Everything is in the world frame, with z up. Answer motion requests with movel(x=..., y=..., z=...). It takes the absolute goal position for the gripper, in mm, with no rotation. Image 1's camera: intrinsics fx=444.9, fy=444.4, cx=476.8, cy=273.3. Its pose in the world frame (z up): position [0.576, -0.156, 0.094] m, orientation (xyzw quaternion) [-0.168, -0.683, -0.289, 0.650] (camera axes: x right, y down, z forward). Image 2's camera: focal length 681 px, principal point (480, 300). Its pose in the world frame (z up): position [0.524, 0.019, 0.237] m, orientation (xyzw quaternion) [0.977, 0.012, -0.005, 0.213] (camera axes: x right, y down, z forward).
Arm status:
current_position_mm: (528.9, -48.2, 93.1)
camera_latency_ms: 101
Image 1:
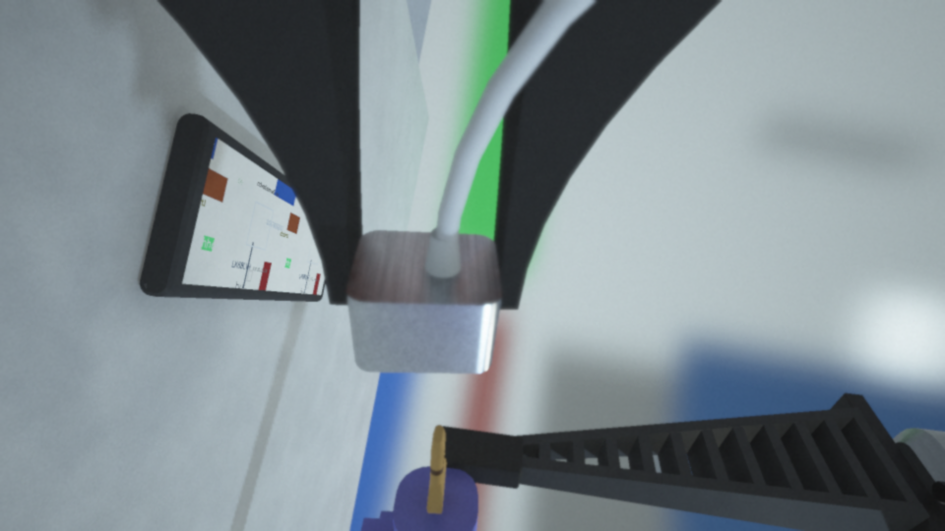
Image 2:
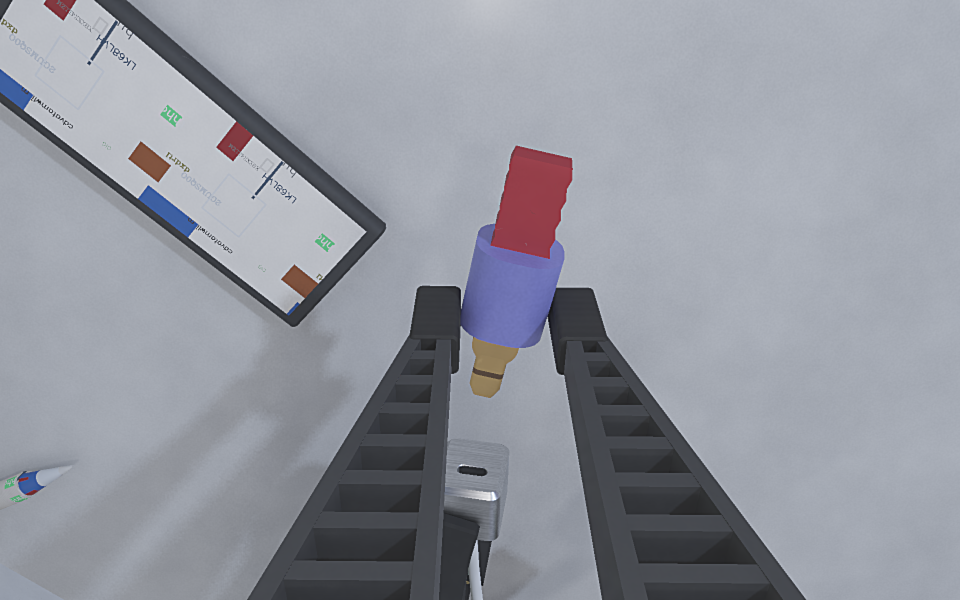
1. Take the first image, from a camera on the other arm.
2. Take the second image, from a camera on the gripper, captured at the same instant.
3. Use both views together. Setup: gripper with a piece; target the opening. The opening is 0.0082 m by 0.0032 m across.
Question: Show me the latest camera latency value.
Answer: 101 ms
